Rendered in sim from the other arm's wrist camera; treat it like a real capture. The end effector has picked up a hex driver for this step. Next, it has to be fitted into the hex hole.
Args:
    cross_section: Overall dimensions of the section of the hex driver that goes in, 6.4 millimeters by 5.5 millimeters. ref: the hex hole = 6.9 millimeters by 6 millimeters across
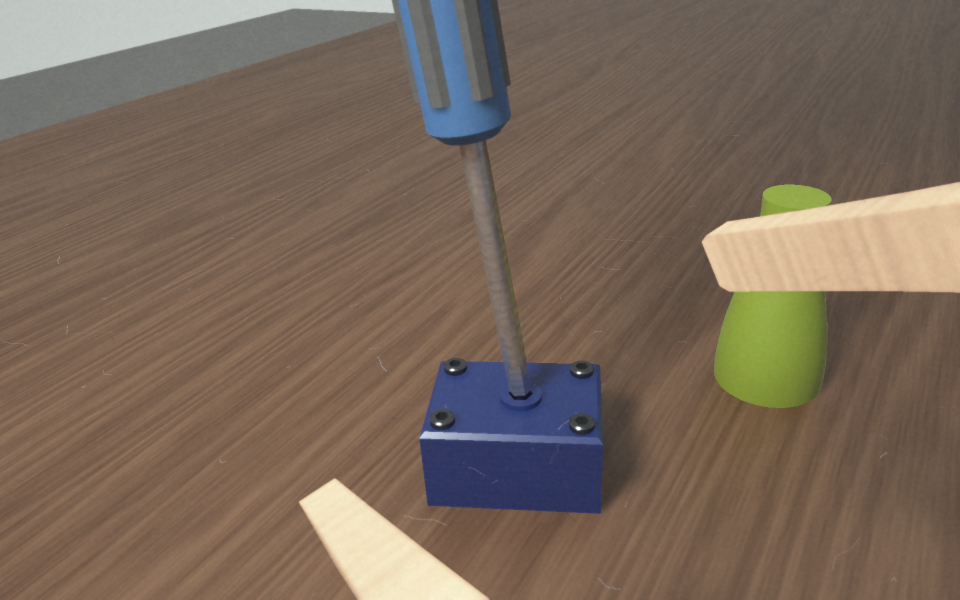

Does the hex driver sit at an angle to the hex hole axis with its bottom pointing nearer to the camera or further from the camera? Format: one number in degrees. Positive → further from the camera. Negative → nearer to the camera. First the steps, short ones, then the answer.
Bottom at (520, 390)
50 mm back along its center line: (489, 229)
If it were straight, that would be at (515, 227)
The difference has a component of 0.9 px further from the camera
At about 1.69 px/mm, that's 0.9 / 1.69 = 0.5 mm
Its top leans asin(0.5 / 50) = 1° that way, so its bottom points nearer to the camera
So: -1

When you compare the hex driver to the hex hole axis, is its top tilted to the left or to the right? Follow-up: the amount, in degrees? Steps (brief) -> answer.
Bottom at (520, 390)
50 mm back along its center line: (489, 229)
If it were straight, that would be at (515, 227)
The difference has a component of 25.8 px to the left
At about 4.04 px/mm, that's 25.8 / 4.04 = 6.4 mm
Its top leans asin(6.4 / 50) = 7° that way, so its bottom points to the right
So: 7 degrees left

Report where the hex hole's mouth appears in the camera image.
(520, 393)

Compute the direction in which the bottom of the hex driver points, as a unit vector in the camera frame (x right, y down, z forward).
[0.18, 0.86, 0.48]

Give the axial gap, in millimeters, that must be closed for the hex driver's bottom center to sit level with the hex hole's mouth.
0.5 mm

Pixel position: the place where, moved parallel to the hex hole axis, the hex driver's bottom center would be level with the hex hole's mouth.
(520, 392)

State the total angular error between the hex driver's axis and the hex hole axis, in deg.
7
